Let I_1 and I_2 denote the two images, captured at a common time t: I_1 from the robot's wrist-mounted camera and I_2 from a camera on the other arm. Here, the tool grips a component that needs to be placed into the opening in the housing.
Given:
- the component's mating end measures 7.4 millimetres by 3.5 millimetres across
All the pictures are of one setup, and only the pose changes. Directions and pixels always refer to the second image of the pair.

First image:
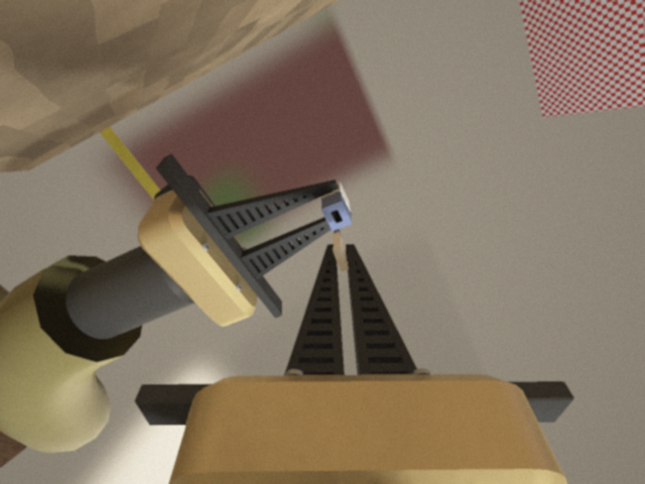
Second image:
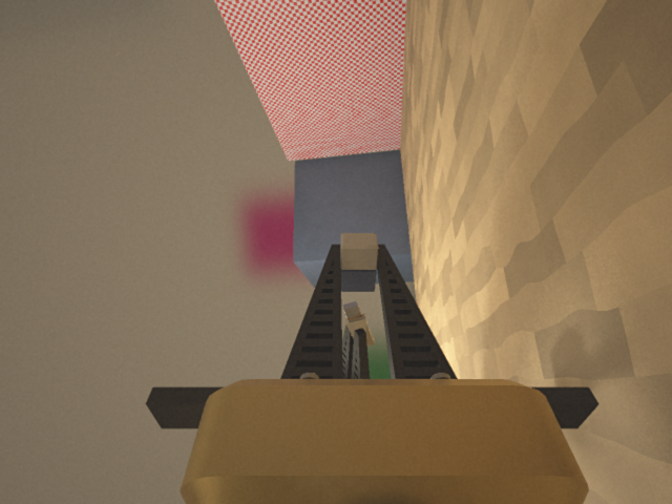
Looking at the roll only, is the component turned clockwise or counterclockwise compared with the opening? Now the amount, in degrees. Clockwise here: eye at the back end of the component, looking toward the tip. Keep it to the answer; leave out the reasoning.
clockwise, 4 degrees
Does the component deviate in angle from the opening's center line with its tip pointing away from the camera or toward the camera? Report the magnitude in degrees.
toward, 7 degrees
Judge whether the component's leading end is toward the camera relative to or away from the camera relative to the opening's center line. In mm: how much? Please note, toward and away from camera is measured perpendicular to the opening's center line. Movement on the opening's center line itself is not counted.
toward, 1.1 mm
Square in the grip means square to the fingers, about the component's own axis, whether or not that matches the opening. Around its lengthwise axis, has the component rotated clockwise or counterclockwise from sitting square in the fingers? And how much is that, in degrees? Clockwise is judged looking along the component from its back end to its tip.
counterclockwise, 20 degrees
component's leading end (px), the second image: (350, 305)
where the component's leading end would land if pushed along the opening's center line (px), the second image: (350, 284)

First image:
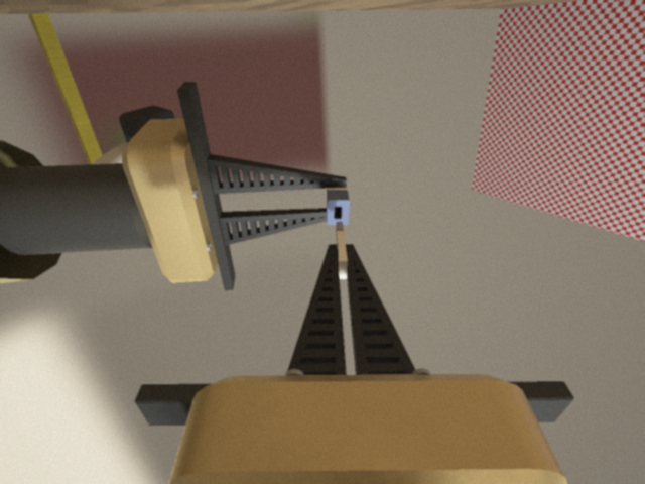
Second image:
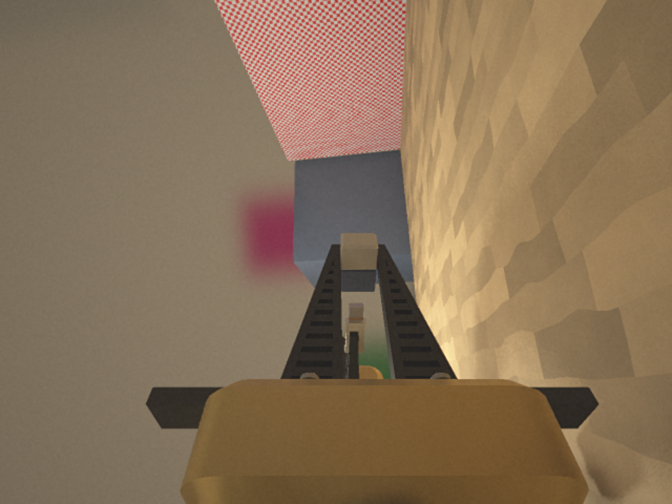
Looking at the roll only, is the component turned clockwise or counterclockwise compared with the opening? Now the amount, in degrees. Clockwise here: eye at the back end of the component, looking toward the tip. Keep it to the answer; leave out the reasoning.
0 degrees
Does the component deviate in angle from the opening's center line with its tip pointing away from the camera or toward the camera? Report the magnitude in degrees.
0 degrees
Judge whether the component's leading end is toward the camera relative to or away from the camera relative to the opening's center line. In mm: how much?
0.0 mm
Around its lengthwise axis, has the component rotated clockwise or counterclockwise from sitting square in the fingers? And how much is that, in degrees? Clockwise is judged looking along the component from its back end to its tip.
0 degrees
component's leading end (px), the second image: (356, 305)
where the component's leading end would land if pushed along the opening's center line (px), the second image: (357, 283)

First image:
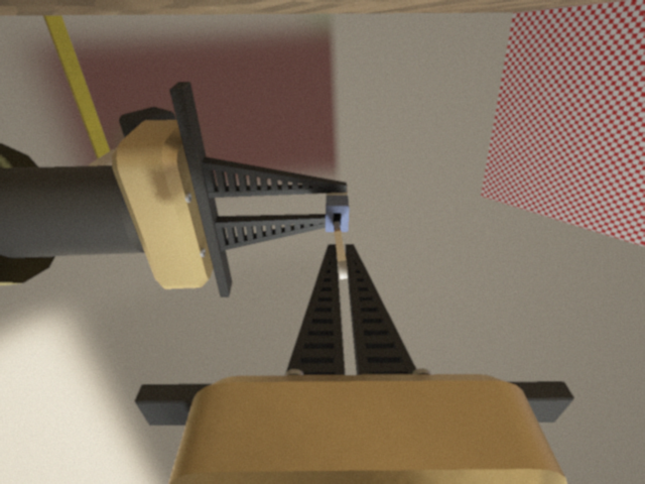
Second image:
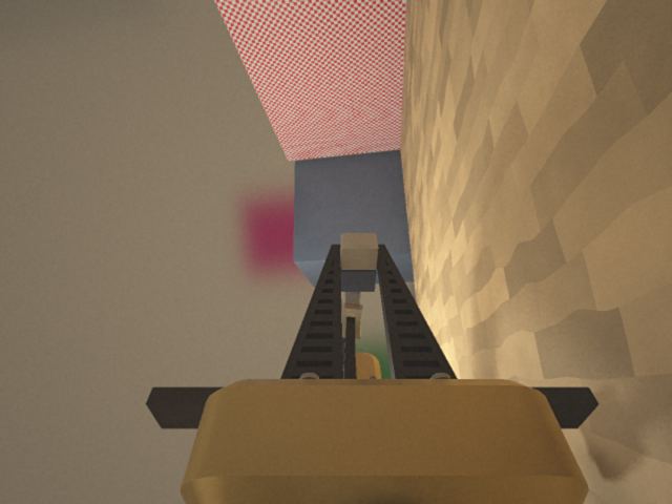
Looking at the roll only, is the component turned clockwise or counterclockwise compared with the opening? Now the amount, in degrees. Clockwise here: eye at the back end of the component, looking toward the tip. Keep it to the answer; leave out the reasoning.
counterclockwise, 8 degrees
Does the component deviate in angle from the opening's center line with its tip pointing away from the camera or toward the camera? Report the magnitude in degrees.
toward, 4 degrees
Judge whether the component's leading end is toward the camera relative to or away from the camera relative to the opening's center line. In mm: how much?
toward, 0.2 mm
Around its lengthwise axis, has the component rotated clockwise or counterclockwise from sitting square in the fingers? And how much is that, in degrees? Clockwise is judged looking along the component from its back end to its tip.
counterclockwise, 8 degrees
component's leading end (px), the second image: (352, 291)
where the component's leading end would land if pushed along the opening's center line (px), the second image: (353, 283)

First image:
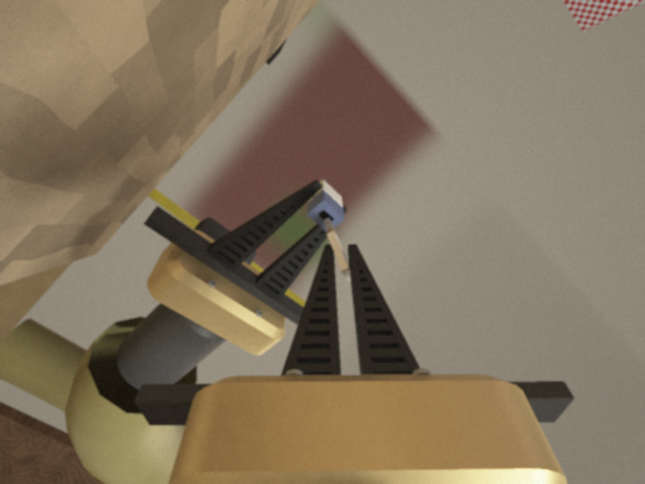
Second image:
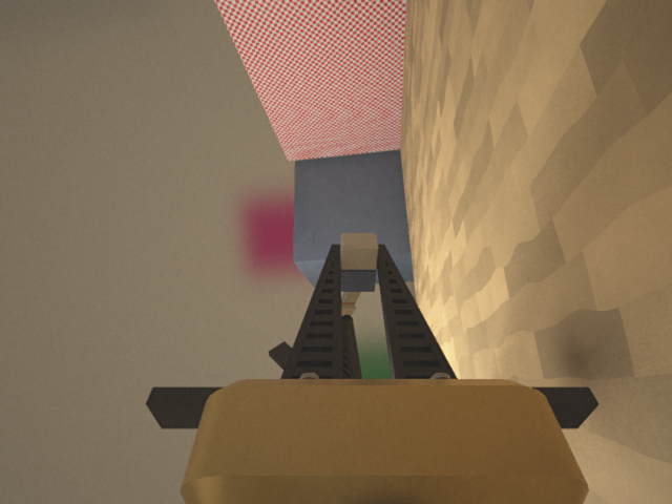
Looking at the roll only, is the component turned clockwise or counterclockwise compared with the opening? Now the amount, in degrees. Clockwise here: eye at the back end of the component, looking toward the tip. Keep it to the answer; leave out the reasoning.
clockwise, 18 degrees
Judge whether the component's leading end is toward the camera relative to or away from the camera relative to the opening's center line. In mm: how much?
toward, 0.2 mm
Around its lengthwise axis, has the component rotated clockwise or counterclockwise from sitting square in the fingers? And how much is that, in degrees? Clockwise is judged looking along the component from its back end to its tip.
counterclockwise, 24 degrees
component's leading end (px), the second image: (353, 289)
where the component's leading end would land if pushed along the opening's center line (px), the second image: (354, 283)

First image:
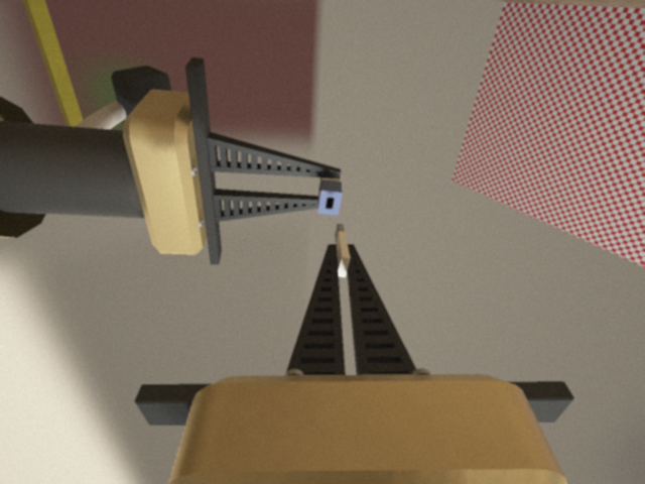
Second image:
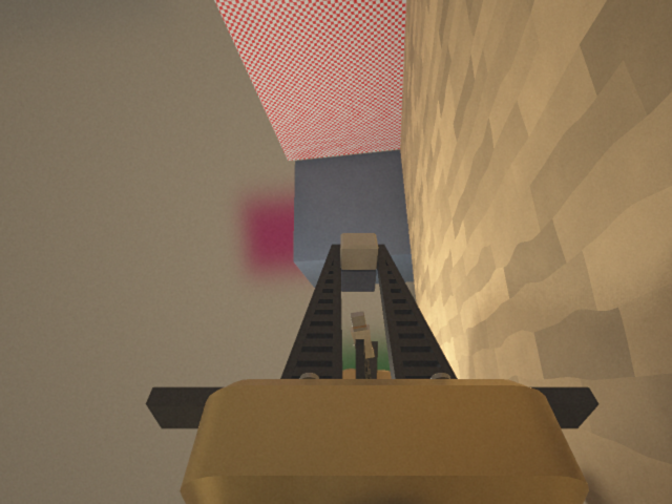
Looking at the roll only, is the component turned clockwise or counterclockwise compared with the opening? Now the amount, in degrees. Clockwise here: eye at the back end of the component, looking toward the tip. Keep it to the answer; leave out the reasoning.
clockwise, 3 degrees
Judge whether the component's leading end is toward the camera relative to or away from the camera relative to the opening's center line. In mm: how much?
away, 4.5 mm
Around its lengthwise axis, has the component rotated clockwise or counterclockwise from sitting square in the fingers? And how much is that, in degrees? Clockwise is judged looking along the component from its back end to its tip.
clockwise, 10 degrees
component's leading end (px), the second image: (357, 314)
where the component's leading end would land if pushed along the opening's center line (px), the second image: (358, 277)
